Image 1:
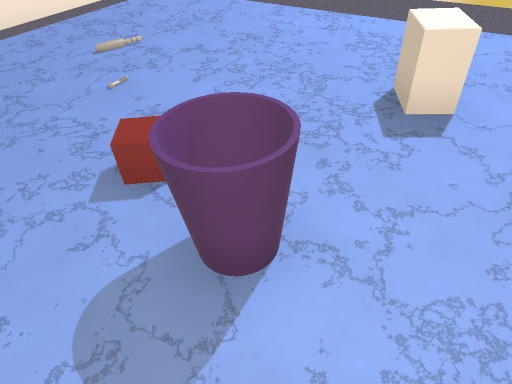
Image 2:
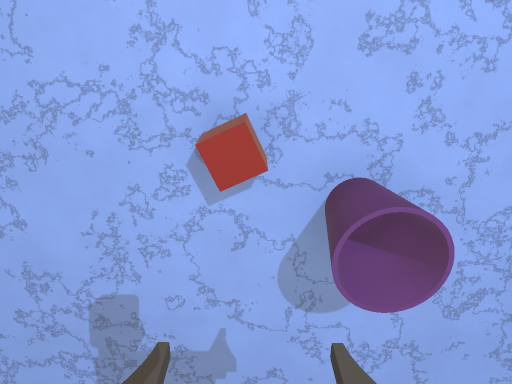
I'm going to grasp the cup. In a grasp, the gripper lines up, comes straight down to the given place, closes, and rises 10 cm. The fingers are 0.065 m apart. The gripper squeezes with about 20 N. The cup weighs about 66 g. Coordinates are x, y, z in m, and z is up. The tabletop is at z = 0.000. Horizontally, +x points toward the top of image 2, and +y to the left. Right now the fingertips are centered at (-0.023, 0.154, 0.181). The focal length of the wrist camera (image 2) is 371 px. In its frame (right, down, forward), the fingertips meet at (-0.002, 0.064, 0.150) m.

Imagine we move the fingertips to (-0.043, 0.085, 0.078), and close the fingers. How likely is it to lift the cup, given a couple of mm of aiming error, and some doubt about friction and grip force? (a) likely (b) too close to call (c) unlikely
a

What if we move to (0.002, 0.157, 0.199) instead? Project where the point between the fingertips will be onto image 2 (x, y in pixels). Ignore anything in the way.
(240, 332)

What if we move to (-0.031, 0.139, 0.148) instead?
(280, 313)

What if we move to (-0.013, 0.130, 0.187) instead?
(313, 340)

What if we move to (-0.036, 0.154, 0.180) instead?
(250, 374)
